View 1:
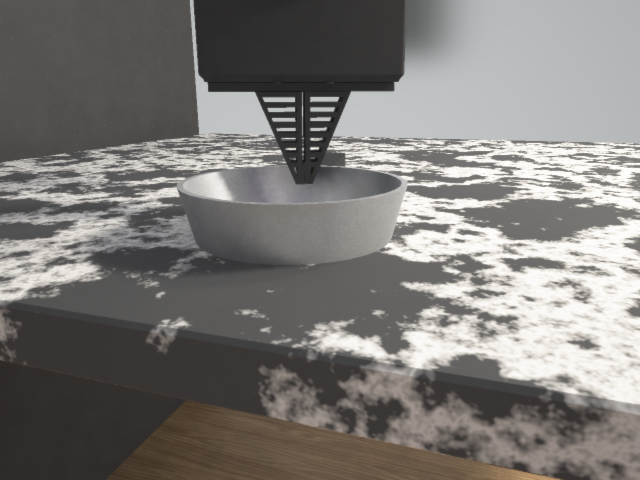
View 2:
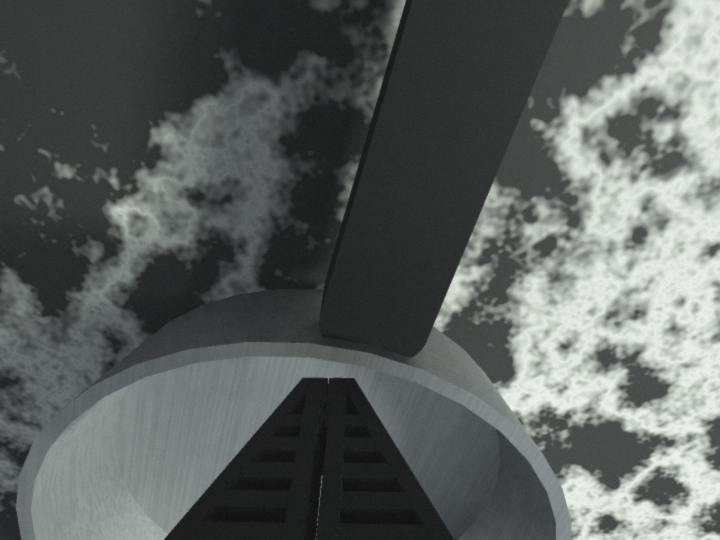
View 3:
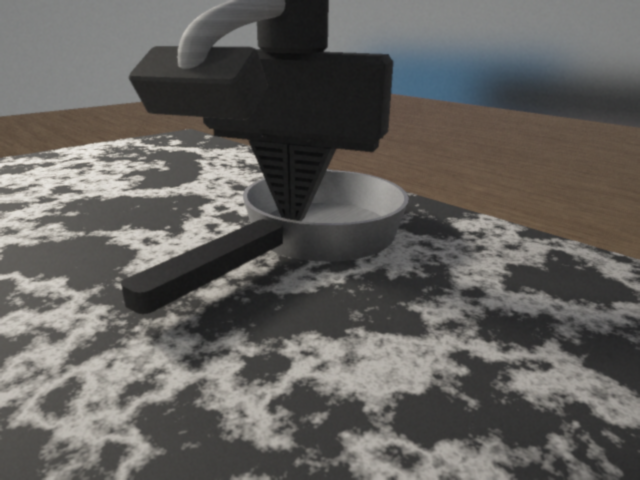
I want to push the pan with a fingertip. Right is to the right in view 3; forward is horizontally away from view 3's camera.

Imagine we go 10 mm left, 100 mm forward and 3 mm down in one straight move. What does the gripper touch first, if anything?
The pan
